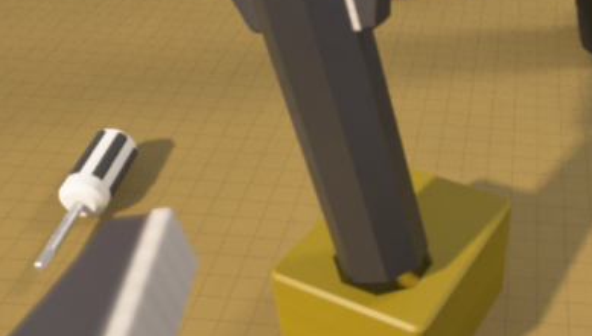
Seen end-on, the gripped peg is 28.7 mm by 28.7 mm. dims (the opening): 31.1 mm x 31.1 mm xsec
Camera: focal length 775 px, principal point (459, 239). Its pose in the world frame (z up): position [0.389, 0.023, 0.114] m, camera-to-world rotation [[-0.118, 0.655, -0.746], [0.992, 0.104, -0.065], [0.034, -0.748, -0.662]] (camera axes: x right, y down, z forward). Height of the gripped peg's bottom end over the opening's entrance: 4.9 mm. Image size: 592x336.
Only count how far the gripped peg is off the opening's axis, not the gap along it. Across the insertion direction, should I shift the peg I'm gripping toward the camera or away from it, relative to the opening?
I should shift it away from the camera.

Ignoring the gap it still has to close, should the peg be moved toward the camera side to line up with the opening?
No

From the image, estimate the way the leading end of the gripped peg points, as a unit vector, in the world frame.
[0.11, 0.24, -0.96]

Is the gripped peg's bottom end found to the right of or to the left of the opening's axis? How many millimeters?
0.6 mm right

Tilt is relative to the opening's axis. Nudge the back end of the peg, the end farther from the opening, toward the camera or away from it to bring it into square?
Toward the camera

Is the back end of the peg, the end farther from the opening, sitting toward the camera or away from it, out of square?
Away from it

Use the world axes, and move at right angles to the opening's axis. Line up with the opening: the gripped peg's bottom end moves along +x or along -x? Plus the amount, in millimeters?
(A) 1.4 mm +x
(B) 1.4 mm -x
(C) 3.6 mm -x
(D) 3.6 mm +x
C

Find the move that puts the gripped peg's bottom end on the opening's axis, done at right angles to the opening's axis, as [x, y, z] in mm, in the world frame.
[-3.6, -1.4, 0.0]

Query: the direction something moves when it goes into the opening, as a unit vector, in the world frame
[0.00, 0.00, -1.00]

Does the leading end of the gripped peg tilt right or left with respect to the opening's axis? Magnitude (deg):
12° right

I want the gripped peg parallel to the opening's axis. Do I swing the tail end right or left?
Right
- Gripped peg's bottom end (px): (384, 256)
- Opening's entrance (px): (383, 259)
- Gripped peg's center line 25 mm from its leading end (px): (366, 194)
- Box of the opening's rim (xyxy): [336, 229, 429, 292]
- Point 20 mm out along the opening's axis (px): (381, 216)
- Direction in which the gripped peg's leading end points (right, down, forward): [0.19, 0.82, 0.54]
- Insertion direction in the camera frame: [-0.03, 0.75, 0.66]
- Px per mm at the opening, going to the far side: 1.9
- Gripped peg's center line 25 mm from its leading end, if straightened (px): (382, 200)
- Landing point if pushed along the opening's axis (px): (385, 267)
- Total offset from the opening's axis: 3.9 mm
